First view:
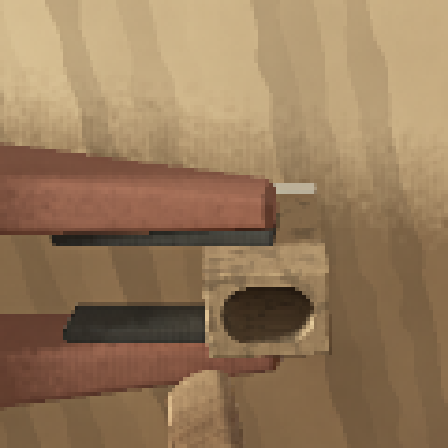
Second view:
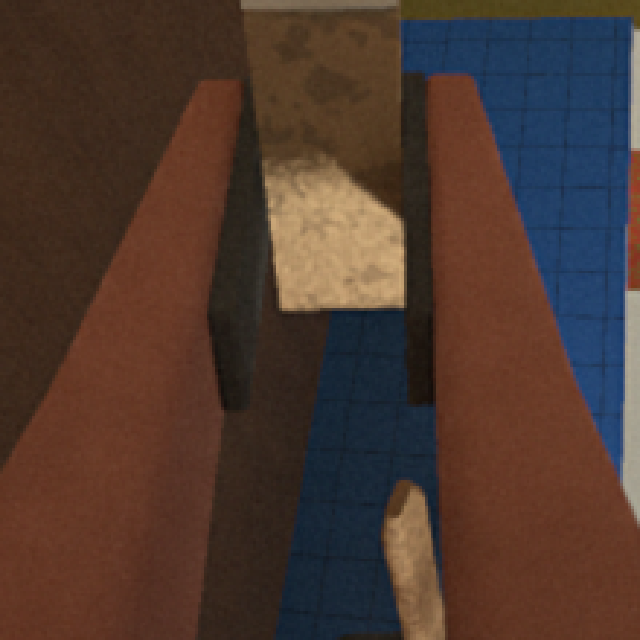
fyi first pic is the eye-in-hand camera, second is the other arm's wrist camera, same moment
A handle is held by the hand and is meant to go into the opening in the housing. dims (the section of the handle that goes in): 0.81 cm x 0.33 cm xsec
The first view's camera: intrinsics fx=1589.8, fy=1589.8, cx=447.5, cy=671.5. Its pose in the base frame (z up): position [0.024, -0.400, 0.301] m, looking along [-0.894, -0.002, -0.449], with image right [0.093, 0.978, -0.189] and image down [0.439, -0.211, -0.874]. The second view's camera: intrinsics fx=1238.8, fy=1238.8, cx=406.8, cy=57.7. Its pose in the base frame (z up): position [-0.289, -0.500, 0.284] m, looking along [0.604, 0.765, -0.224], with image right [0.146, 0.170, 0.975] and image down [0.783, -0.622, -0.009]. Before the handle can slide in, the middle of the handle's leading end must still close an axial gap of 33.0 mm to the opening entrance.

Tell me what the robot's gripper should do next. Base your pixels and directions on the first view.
Tilt the handle's back end 4 deg to the left and 4 deg further from the camera, pivoting on its leading end. Turn it 22 deg clockwise, as seen from its back end. Move the handle 9.1 mm to the right and 4.0 mm further from the camera. Then slide it straight in.

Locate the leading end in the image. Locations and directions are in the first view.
[197, 381]

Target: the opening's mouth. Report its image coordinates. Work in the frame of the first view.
[267, 316]

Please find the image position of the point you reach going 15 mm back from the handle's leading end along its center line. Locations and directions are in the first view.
[204, 424]

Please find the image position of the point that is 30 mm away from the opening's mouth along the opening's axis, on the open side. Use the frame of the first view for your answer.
[273, 403]

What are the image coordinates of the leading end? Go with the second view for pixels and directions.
[399, 498]

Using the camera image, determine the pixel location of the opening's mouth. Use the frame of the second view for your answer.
[346, 245]

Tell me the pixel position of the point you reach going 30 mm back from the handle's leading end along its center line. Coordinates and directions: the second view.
[421, 610]

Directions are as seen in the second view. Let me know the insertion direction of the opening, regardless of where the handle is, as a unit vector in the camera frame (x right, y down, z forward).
[-0.02, -0.78, -0.63]

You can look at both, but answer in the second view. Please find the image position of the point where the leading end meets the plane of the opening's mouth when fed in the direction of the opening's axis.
[390, 311]

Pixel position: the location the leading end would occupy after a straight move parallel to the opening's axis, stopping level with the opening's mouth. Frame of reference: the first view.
[201, 287]

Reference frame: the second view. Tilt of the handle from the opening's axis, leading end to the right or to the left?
left
